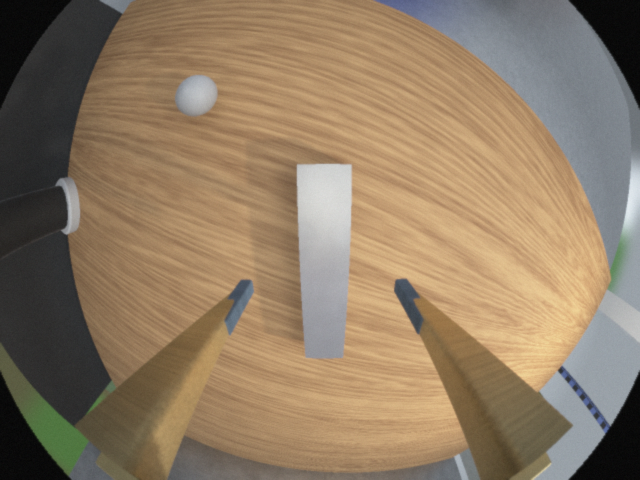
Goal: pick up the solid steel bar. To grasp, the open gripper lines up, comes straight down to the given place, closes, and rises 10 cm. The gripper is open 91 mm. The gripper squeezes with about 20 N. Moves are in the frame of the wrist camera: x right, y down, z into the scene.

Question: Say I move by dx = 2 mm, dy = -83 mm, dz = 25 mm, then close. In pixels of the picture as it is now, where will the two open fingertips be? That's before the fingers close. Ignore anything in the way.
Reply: (266, 171) and (384, 170)

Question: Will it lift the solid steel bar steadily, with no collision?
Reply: No
